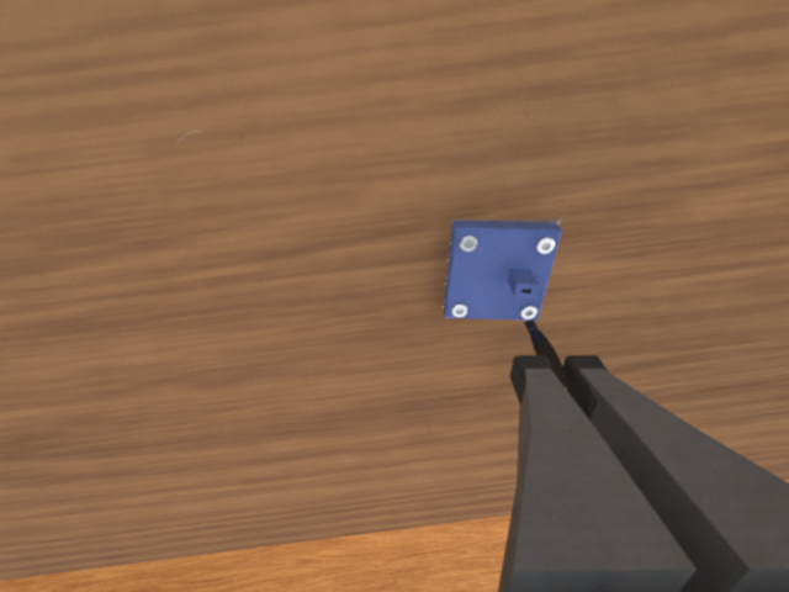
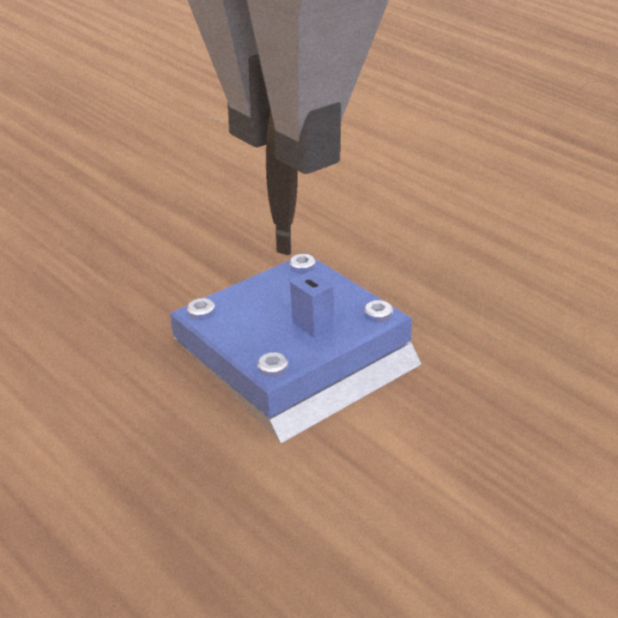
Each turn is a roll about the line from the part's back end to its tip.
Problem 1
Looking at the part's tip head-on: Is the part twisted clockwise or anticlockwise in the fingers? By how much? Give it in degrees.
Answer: 21° clockwise
